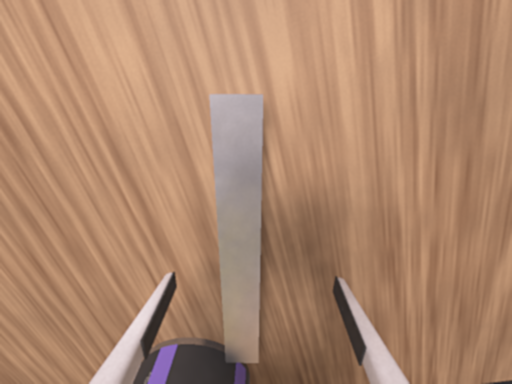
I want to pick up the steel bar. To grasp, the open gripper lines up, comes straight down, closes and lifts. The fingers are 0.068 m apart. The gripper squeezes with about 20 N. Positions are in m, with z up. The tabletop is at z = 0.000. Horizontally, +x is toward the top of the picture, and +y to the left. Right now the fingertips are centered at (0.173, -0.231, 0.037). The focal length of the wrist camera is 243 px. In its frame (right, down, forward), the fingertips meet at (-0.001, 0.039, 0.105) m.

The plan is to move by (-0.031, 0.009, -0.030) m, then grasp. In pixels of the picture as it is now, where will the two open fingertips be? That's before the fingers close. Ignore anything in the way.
(183, 284) and (297, 287)

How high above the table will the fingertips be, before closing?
0.007 m

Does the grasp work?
Yes

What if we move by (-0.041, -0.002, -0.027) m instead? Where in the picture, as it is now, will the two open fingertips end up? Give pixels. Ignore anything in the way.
(201, 300) and (315, 303)

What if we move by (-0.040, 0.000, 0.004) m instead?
(184, 350) and (326, 355)

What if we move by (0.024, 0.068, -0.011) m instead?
(24, 216) and (178, 220)
